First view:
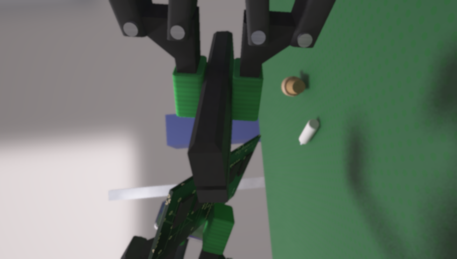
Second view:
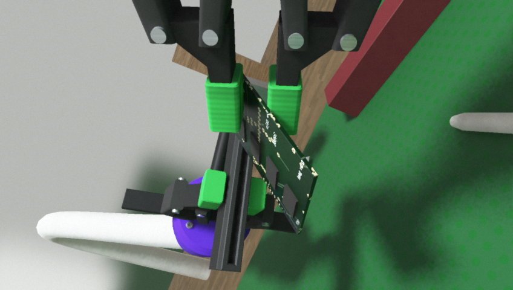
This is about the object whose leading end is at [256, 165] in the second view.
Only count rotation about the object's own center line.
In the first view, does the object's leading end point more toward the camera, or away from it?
Toward
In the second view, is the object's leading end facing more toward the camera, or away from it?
Away
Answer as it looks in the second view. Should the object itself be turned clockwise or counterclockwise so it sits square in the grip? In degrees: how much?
31.1 degrees clockwise
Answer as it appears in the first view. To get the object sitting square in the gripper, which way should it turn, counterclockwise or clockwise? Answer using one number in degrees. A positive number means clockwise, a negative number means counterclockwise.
-31.1
